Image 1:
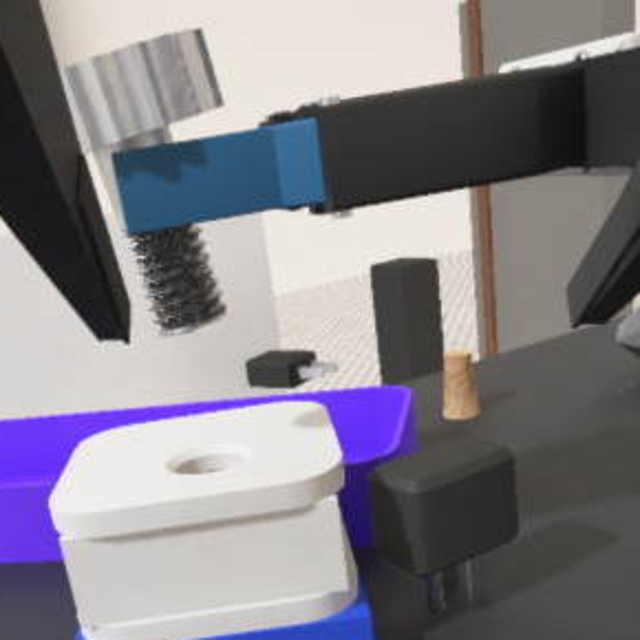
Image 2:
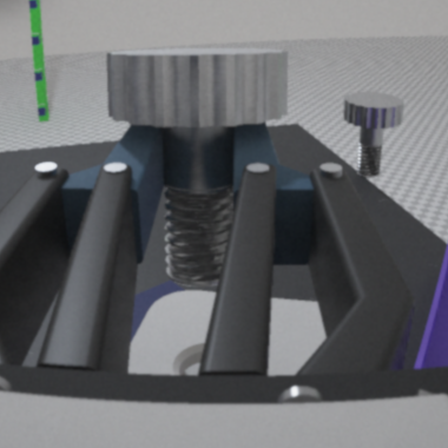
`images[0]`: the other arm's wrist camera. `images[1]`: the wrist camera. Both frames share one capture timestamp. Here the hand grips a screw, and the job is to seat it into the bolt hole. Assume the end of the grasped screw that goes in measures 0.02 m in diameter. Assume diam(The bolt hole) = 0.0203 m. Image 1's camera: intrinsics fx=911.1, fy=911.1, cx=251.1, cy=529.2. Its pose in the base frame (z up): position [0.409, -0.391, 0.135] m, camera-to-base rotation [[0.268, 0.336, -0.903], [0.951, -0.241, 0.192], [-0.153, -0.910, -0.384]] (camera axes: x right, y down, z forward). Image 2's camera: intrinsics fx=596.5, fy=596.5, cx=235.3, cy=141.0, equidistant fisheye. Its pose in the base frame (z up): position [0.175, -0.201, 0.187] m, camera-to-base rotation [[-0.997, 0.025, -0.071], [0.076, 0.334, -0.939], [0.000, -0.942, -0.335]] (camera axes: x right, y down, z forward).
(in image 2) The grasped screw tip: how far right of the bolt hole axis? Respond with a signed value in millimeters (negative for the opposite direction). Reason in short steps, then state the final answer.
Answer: Bottom at (200, 273), bolt hole at (210, 365)
Gap along the axis ≈ 37.1 mm
Pushed straight in, it lands at (204, 370)
Its miss has a component of 6.0 px left
Scale that way ≈ 3.11 px/mm
Offset = 6.0 / 3.11 = 1.9 mm
Answer: -1.9
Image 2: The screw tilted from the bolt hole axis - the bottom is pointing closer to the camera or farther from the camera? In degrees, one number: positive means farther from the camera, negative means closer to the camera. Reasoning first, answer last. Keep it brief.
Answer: If it were straight, the screw would be seen about 58° from end-on
It's seen about 67° from end-on
Its rear end leans 67 - 58 = 9° farther from the camera, so its bottom points closer to the camera
Answer: -9
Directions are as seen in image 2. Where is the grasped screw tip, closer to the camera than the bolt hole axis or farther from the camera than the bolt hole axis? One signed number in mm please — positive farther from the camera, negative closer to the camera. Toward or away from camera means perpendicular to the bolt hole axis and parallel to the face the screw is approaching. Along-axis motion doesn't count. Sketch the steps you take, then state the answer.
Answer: Image 2: bottom at (200, 273), bolt hole at (210, 365)
Image 1: bottom at (193, 324), bolt hole at (208, 458)
Let g be the gap along the axis, d the offset away from image 2's camera, and s the offset to the right in image 2
s ≈ -1.9 mm
In image 2 it looks 26.5 mm out along the axis: 0.75 g + 0.66 d = 26.5
In image 1 it looks 2.5 mm across the axis (right is positive): -0.99 d - 0.16 s = 2.5
Solving: g = 37.3 mm, d = -2.2 mm
Answer: -2.2
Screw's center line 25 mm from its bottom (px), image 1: (160, 228)
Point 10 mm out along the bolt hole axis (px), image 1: (202, 424)
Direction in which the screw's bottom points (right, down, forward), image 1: [0.30, 0.87, 0.40]
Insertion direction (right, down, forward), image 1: [0.15, 0.91, 0.38]
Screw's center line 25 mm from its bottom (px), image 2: (199, 190)
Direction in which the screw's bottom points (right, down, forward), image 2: [0.00, 0.98, 0.19]
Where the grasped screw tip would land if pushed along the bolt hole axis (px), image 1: (217, 458)
